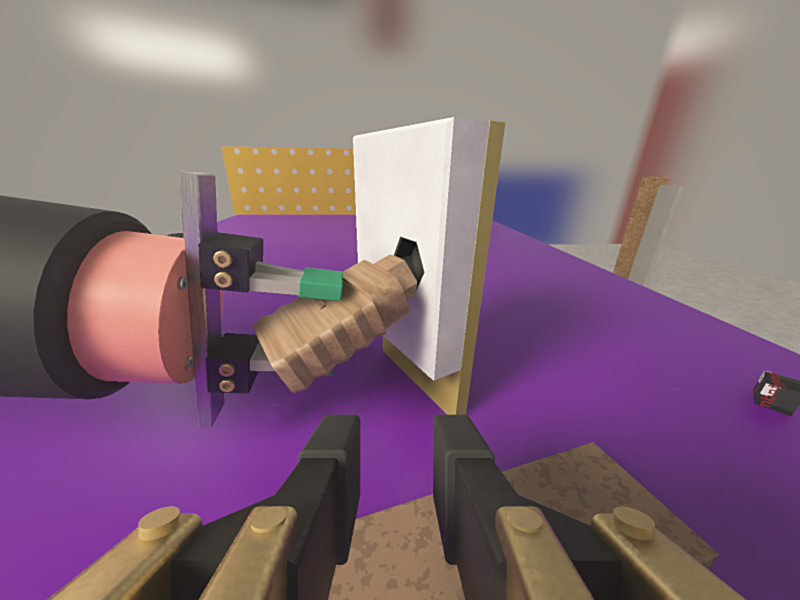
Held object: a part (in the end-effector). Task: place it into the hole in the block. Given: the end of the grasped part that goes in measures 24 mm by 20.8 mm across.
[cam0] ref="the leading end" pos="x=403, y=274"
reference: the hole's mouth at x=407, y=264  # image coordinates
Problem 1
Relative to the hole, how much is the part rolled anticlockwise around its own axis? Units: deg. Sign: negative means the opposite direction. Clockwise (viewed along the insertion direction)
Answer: -2

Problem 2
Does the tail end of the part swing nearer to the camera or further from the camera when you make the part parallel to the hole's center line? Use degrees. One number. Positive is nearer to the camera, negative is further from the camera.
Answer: 6

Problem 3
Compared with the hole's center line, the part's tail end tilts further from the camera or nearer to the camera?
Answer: further

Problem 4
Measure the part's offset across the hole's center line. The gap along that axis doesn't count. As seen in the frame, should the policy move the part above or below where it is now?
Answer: Above

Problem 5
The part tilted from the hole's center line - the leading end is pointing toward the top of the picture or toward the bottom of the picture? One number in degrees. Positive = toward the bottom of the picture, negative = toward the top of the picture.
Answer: -20

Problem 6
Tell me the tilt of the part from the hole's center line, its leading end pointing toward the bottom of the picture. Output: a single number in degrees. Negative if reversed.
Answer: -20

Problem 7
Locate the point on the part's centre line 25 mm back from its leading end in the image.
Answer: x=361, y=300

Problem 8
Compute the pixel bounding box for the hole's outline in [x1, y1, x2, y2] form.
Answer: [394, 238, 422, 290]

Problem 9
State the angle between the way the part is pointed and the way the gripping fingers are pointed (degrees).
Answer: 39

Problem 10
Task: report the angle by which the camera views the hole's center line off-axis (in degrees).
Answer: 58

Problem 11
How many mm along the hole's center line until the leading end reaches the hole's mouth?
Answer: 3.9 mm

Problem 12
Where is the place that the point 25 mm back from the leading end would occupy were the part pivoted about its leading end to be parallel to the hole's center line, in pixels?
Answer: x=357, y=282

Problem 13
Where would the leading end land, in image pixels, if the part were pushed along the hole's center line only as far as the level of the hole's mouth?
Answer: x=410, y=273
